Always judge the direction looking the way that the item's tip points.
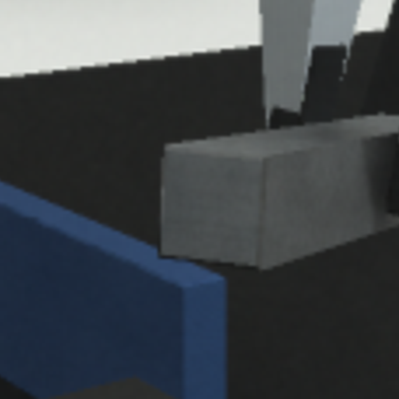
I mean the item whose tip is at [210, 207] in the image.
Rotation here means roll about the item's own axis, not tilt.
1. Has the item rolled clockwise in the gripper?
yes
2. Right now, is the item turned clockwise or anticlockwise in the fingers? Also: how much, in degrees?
9 deg clockwise
